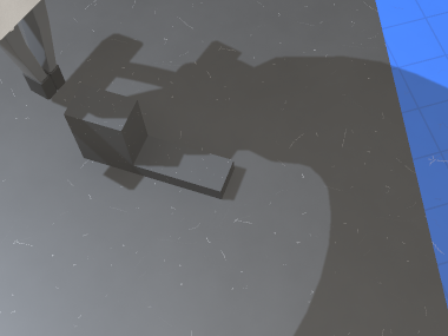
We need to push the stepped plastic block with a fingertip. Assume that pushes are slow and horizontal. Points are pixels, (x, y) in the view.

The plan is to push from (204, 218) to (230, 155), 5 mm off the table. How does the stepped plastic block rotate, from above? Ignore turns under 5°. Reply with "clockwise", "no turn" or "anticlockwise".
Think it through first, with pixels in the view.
In the view, it goes mostly up.
The center of mass is at (128, 139). Projected to the push's height, it's at (132, 152).
The push's line passes right of the center of mass.
Pushing up, right of the center of mass, turns it counterclockwise.
Answer: anticlockwise
